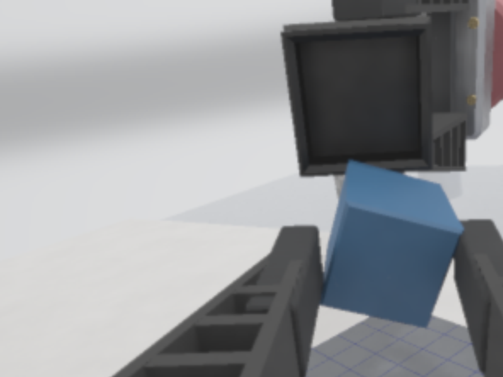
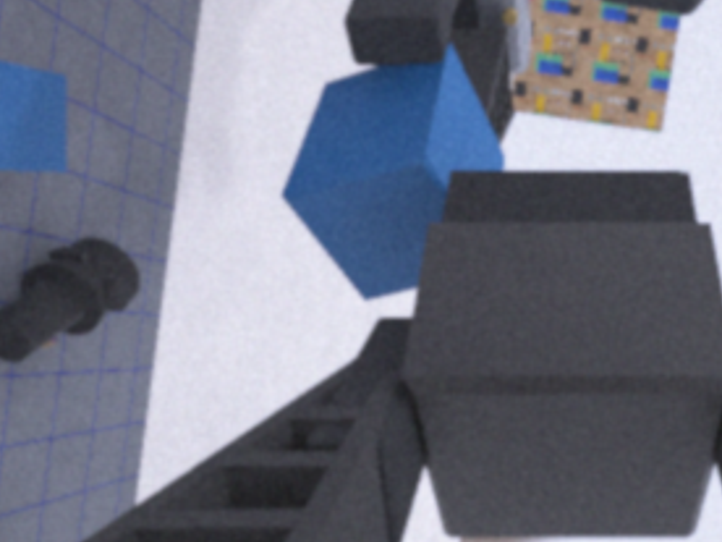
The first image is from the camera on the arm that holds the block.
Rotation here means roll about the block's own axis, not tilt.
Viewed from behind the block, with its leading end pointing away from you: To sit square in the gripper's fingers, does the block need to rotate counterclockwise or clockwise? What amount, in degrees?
17.7° counterclockwise
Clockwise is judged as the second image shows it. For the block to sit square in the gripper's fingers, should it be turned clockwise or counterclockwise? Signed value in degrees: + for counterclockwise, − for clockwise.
-17.7
